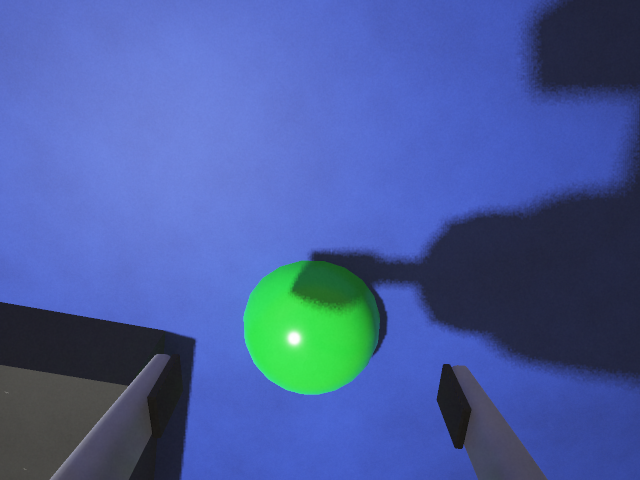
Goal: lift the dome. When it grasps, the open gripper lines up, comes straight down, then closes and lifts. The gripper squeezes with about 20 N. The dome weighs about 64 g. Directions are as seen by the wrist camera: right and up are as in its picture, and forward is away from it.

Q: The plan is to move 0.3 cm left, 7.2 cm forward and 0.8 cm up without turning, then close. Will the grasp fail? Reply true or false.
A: true

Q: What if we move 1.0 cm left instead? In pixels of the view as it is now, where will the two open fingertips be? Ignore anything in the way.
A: [149, 371] and [406, 381]
